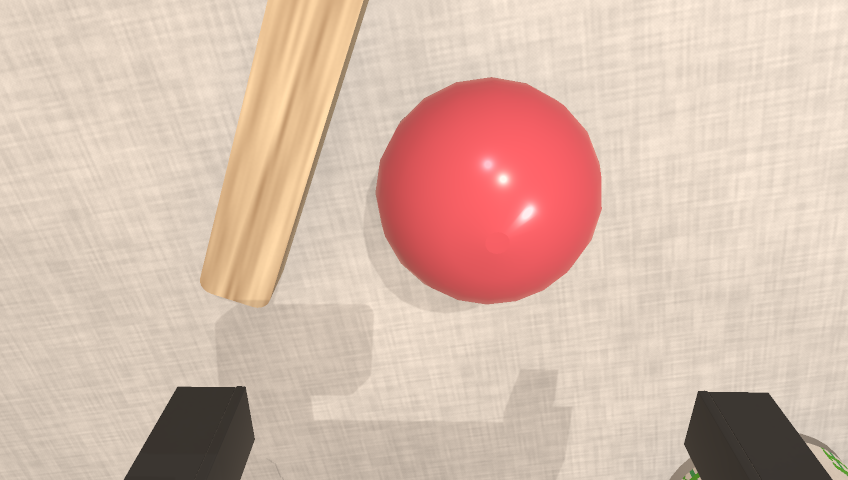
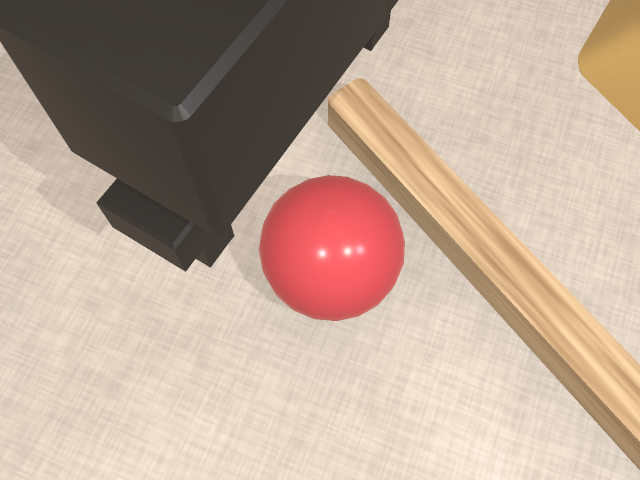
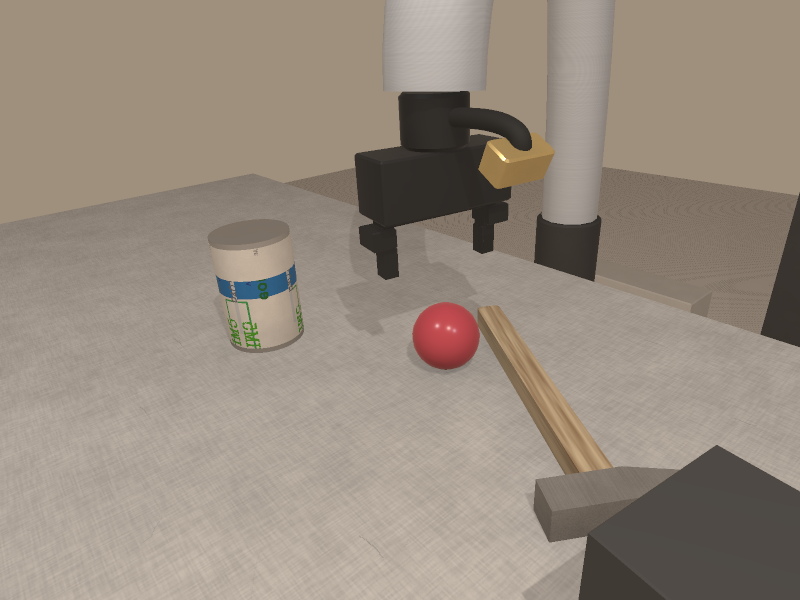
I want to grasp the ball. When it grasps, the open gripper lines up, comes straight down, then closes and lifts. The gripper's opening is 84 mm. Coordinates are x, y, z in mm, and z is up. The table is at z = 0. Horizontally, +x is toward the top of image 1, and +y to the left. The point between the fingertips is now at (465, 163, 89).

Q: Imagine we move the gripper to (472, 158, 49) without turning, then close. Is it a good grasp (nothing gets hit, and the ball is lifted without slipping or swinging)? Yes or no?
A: No

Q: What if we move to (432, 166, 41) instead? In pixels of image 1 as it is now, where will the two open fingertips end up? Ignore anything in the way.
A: (303, 383) and (594, 386)

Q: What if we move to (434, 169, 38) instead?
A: (294, 368) and (582, 371)

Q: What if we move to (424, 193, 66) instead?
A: (183, 466) and (507, 470)

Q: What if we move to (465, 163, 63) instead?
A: (282, 333) and (646, 336)

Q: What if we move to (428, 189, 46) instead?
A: (218, 403) and (512, 406)

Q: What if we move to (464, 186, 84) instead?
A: (142, 399) and (562, 403)
